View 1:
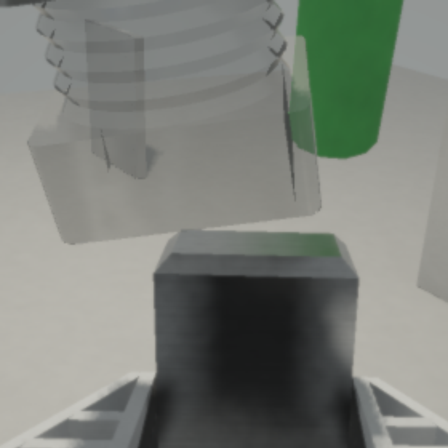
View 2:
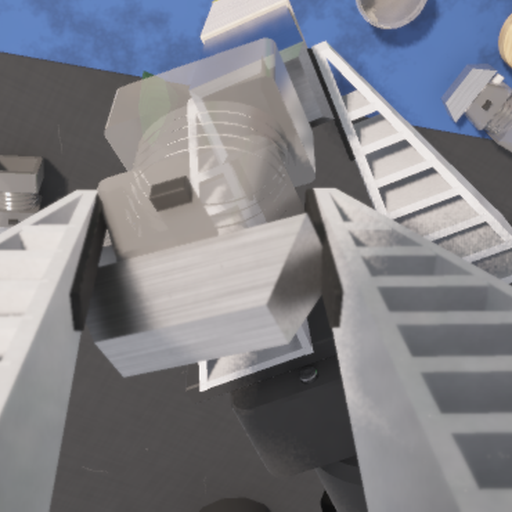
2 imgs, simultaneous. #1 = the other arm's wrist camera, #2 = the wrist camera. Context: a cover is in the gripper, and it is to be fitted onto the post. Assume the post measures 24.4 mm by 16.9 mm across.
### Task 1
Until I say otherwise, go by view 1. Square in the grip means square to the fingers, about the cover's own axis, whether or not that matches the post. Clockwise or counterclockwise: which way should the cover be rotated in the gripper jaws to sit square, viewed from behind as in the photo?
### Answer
Clockwise
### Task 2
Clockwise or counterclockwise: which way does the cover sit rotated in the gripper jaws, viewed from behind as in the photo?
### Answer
Counterclockwise
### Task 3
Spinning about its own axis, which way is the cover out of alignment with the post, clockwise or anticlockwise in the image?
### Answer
It's out clockwise.
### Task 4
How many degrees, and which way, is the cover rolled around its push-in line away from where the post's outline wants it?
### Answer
2° clockwise.
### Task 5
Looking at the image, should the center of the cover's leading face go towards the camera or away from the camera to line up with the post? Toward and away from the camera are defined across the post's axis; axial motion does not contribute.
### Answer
towards
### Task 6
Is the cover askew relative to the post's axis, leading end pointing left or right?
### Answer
right
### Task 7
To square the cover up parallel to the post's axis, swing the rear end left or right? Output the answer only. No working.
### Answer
right
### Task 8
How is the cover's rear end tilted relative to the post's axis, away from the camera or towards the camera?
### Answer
towards
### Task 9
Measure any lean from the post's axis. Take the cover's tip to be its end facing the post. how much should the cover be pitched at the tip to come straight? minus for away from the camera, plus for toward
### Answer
+18°
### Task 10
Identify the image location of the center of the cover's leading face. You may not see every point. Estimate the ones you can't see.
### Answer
(196, 183)
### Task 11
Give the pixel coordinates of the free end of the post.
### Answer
(257, 242)
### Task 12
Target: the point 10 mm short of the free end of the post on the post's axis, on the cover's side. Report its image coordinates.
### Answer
(258, 161)
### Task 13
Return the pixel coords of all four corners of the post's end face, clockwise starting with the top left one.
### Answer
(181, 229), (333, 233), (342, 257), (171, 252)
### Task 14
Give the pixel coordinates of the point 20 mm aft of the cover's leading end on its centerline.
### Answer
(161, 21)
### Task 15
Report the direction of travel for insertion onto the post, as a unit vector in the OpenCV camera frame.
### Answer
[-0.03, 0.92, 0.39]
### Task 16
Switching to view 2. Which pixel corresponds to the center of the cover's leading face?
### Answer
(215, 113)
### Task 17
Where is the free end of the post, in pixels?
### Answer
(261, 107)
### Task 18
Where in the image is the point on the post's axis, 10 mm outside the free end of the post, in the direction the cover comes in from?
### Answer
(263, 120)
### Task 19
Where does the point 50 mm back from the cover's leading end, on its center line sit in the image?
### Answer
(191, 328)
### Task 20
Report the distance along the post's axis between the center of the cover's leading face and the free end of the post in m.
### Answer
0.0065 m
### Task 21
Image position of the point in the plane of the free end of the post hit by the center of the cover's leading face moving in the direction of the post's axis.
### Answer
(217, 105)
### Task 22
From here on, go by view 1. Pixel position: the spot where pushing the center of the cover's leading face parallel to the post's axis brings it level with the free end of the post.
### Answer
(196, 234)
